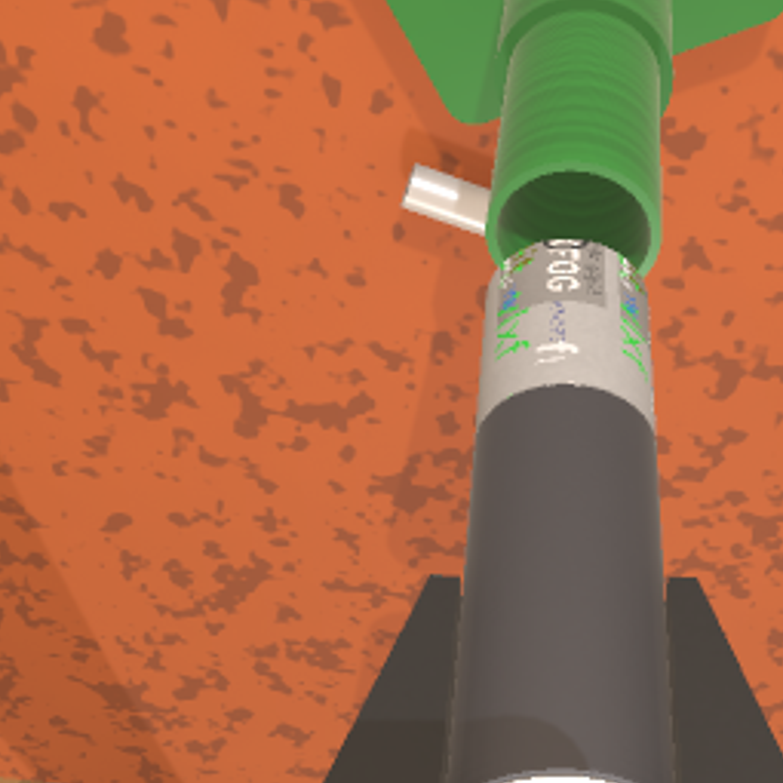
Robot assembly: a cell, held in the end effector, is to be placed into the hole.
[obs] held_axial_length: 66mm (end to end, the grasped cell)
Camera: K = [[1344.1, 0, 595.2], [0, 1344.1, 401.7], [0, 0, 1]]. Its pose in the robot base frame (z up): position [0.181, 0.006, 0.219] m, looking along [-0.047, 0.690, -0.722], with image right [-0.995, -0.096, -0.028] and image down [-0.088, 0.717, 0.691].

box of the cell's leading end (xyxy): [486, 236, 648, 361]
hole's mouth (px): (573, 236)
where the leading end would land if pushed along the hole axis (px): (574, 197)
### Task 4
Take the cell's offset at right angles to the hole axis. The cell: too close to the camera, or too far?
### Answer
Too close
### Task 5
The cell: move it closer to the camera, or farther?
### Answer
Farther
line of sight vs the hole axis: 37°
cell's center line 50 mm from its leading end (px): (562, 672)
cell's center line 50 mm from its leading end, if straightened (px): (542, 671)
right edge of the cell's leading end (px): (647, 305)
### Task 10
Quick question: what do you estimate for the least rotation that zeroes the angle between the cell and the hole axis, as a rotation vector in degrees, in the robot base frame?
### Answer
[0, 2, 0]
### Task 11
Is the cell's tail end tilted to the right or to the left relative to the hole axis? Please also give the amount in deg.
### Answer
right, 2°
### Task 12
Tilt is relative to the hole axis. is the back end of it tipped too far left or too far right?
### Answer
right
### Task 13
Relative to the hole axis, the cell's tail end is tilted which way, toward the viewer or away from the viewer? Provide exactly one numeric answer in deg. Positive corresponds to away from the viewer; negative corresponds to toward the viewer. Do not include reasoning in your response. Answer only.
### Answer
0
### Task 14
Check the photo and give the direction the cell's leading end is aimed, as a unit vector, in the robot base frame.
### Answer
[0.03, 0.00, -1.00]
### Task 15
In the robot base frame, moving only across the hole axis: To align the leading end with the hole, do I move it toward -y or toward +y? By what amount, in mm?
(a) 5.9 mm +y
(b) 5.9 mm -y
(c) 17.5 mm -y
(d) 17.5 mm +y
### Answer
a
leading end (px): (567, 301)
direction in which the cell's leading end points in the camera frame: [-0.01, -0.69, 0.72]
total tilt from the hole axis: 2°
